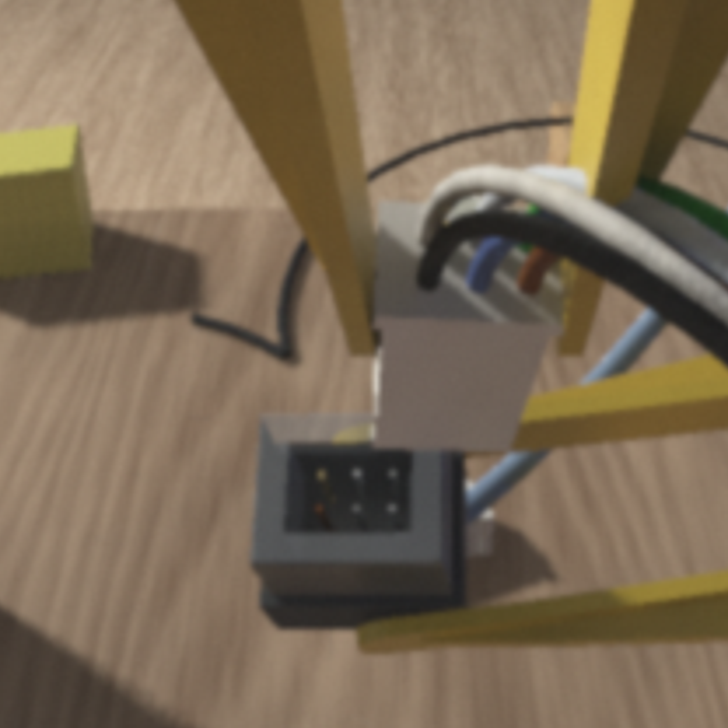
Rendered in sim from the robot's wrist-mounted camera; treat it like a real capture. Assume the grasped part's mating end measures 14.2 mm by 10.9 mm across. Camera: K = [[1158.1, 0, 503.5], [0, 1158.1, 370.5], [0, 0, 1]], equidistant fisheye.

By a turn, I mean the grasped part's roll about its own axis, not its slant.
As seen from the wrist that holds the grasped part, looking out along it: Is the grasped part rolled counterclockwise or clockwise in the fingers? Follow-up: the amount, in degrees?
0 deg
